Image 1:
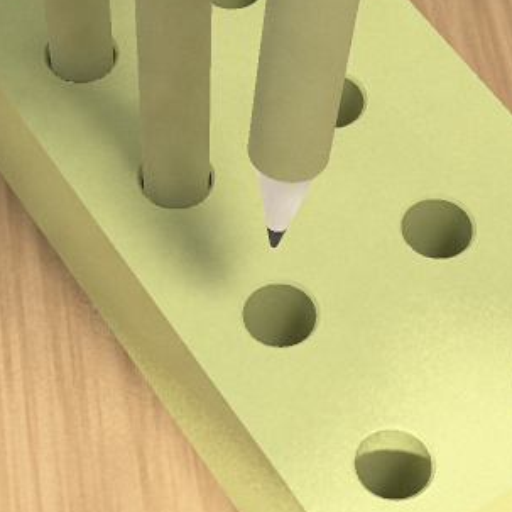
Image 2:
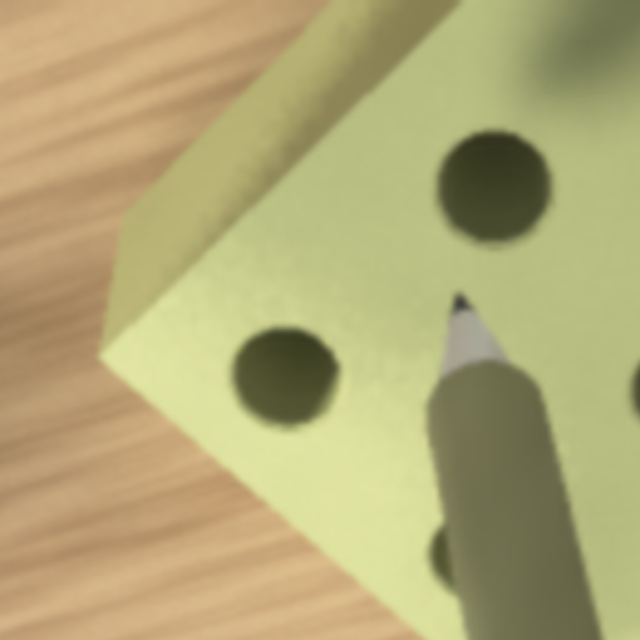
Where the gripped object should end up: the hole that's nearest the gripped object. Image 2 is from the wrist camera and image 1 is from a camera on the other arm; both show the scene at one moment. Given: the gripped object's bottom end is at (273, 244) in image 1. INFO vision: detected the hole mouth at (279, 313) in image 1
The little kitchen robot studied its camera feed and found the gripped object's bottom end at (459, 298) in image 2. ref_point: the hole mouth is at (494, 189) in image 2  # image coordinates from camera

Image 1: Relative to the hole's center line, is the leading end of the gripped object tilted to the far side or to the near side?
Near side
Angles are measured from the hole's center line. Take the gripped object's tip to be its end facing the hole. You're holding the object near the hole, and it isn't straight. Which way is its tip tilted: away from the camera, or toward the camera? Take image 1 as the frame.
toward
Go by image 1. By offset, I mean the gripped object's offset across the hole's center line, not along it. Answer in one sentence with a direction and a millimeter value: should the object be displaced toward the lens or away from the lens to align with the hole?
It should be displaced 3.1 mm away from the lens.
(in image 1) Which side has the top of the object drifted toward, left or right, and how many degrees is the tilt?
Right, 3°
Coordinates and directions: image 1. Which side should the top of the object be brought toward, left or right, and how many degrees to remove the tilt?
Left, 3°
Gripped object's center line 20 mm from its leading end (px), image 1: (293, 122)
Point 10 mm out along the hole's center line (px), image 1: (283, 270)
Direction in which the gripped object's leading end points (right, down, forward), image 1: [-0.07, 0.53, 0.84]
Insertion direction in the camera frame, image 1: [-0.01, 0.45, 0.89]
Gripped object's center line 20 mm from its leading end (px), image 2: (492, 449)
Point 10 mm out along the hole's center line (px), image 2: (498, 249)
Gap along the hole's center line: 20.0 mm
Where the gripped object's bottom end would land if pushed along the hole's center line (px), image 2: (455, 176)
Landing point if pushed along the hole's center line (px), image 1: (266, 333)
